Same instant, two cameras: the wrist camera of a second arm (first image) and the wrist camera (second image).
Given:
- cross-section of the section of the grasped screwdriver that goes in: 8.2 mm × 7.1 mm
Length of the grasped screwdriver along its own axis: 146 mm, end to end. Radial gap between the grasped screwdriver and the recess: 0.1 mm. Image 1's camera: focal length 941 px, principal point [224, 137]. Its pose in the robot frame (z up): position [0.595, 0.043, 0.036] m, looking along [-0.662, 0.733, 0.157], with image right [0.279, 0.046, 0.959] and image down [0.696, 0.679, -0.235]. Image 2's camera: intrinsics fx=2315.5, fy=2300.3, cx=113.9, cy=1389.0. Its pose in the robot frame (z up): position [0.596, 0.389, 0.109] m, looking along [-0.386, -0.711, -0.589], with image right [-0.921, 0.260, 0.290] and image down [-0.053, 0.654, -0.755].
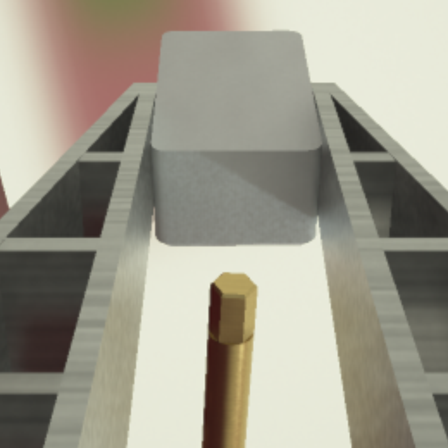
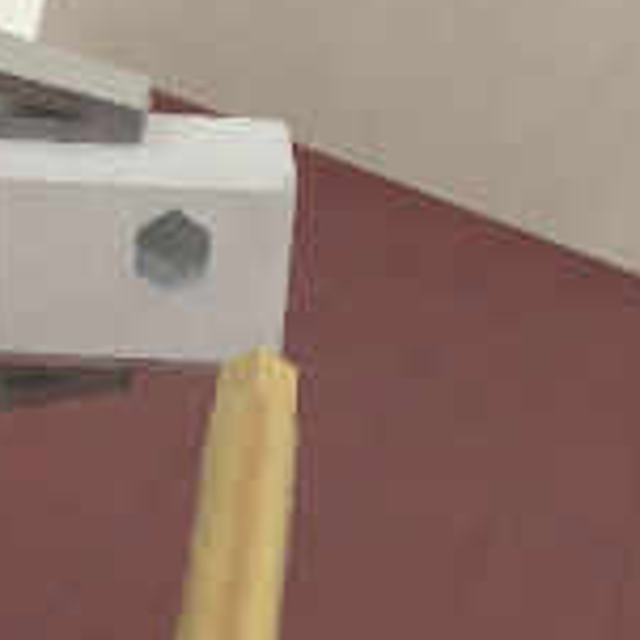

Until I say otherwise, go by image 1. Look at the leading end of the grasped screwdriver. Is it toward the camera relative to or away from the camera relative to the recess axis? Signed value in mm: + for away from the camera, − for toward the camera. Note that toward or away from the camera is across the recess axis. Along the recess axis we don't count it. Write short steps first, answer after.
Image 1: tip at [234, 283], recess at [247, 164]
Image 2: tip at [258, 387], recess at [172, 252]
Let g be the gap along the axis, d the offset away from image 1's camera, and s the offset to the right in image 1
s ≈ -1.8 mm
In image 1 it looks 20.4 mm out along the axis: 0.83 g - 0.55 d = 20.4
In image 2 it looks 7.5 mm across the axis (right is positive): 1.0 d + 0.07 s = 7.5
Solving: g = 29.6 mm, d = 7.6 mm
=> 7.6
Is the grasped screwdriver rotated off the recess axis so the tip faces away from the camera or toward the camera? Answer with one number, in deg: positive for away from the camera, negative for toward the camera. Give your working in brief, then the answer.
Tip at [234, 283]
30 mm back along its center line: [225, 416]
If it were straight, that would be at [233, 405]
The difference has a component of 11.3 px toward the camera
At about 4.15 px/mm, that's 11.3 / 4.15 = 2.7 mm
Its rear end leans asin(2.7 / 30) = 5° that way, so its tip points away from the camera
=> 5
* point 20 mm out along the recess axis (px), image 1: [245, 269]
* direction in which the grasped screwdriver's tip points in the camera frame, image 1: [0.05, -0.89, -0.45]
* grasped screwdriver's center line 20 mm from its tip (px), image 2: [245, 487]
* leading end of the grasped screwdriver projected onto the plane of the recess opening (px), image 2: [247, 272]
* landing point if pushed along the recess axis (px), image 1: [235, 136]
